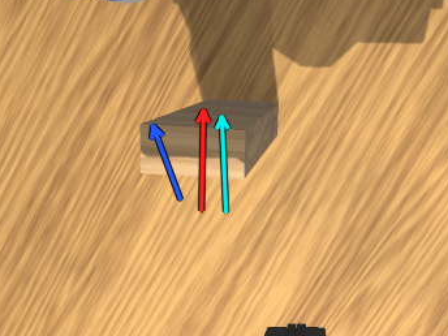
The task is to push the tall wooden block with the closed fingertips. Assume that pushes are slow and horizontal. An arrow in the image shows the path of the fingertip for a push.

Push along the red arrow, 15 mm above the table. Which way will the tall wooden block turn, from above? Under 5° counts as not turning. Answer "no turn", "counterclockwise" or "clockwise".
clockwise
